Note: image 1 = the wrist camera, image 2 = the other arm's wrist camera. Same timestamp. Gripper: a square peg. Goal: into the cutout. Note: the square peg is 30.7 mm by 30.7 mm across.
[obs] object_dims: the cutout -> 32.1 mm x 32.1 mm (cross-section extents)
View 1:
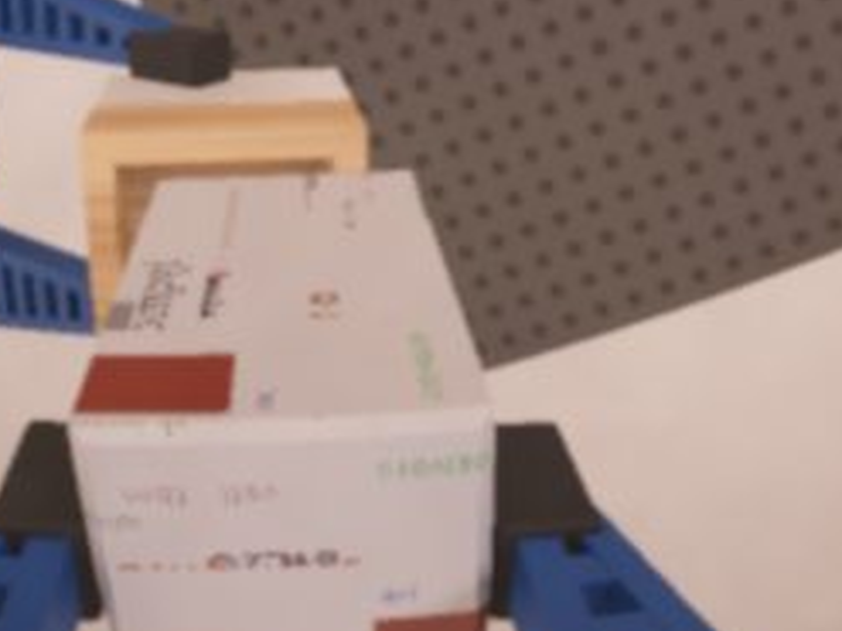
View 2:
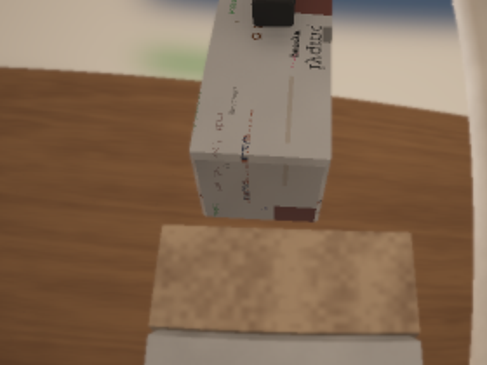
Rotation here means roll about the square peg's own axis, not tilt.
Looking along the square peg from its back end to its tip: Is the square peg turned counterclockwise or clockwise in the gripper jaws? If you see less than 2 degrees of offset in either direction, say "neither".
counterclockwise
